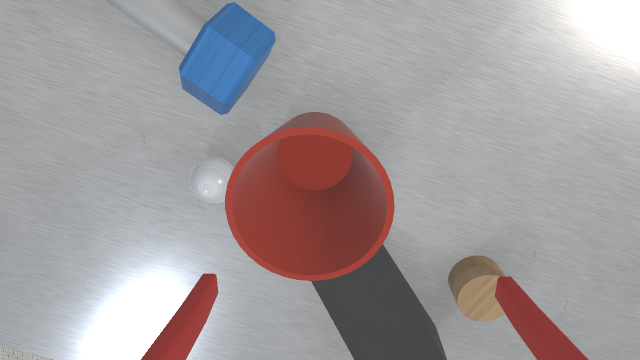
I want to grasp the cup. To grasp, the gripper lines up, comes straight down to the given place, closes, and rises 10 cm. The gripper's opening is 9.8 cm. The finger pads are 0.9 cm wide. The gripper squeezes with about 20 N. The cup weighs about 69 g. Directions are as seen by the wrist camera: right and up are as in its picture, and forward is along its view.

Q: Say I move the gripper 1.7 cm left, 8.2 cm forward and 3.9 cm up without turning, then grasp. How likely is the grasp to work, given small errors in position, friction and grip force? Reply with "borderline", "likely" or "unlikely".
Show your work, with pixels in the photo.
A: Open fingertips: [223, 176] and [402, 177]
Their height above the table: 6.0 cm
Way in: clear.
The fingers overlap it by 2.9 cm from their tips.
Width at the pads: 7.8 cm
Once gripped, the pads press on it about 10° from head-on.
Weight: about 69 g
Center of mass: [312, 175], 0.6 cm horizontally from the middle of where it's gripped
The pads can hold that.
Answer: likely

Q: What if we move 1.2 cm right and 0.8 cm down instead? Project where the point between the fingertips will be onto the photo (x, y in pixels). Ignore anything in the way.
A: [390, 307]

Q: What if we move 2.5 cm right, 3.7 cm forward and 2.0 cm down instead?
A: [405, 309]

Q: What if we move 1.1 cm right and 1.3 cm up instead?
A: [387, 249]

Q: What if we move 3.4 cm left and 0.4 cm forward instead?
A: [262, 283]
